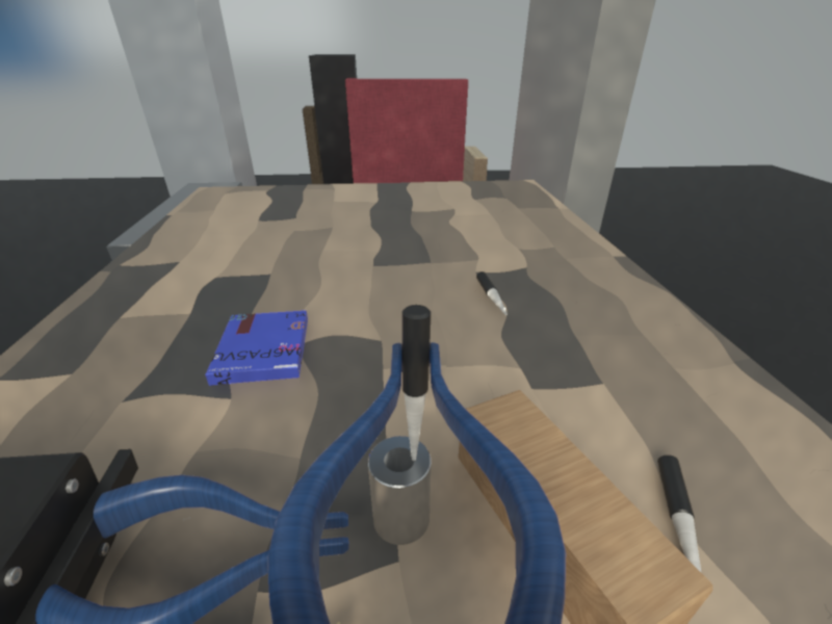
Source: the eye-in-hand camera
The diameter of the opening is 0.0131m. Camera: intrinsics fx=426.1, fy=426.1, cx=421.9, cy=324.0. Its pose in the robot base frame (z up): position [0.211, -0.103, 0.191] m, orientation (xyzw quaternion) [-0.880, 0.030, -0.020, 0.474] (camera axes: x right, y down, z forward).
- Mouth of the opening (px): [399, 459]
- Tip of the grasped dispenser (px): [413, 458]
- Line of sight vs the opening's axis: 39 degrees
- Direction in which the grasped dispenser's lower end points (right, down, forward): [-0.02, 0.87, 0.49]
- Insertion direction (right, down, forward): [-0.01, 0.84, 0.55]
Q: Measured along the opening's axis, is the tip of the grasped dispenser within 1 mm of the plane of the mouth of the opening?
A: Yes
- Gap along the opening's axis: 0.2 mm
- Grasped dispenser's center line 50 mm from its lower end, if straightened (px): [413, 367]
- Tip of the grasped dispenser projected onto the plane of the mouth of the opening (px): [413, 459]
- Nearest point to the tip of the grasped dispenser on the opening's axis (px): [399, 459]
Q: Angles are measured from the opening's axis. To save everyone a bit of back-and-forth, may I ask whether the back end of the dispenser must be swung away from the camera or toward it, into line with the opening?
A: Toward
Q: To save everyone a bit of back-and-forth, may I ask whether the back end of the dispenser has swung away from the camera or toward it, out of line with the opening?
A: Away
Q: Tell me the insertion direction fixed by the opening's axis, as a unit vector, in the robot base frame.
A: [0.00, 0.00, -1.00]
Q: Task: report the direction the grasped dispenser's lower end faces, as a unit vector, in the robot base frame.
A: [-0.02, -0.07, -1.00]
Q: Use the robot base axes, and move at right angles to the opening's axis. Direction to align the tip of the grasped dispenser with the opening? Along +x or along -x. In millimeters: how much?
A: -x, 6.1 mm
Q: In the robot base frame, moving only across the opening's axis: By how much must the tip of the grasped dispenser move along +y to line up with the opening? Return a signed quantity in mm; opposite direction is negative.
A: 0.2
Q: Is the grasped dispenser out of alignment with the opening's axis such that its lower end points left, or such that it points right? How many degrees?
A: Left, 1 degree
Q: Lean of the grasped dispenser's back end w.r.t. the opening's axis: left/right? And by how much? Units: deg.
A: Right, 1 degree
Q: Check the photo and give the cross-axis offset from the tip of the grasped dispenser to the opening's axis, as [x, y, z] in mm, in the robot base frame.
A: [-6.1, 0.2, 0.0]
